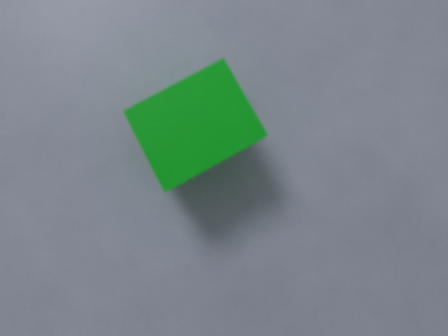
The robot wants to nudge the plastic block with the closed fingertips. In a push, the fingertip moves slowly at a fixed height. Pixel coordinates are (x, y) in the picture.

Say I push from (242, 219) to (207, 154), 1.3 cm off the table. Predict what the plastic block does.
It slides along with almost no turn.
